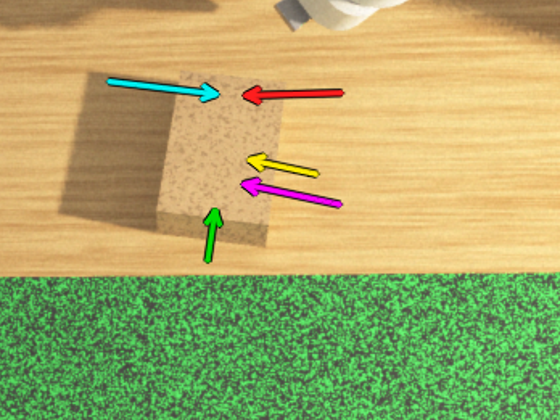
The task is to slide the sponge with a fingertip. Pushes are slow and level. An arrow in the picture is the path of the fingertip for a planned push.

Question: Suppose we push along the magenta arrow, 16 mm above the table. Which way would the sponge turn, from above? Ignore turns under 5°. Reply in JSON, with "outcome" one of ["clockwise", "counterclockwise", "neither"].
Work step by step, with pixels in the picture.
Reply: The push goes from [339, 204] to [244, 184].
In the picture, it goes mostly left.
The center of mass is at [222, 157].
The push's line passes below the center of mass.
Pushing left, below the center of mass, turns it clockwise.
Answer: {"outcome": "clockwise"}
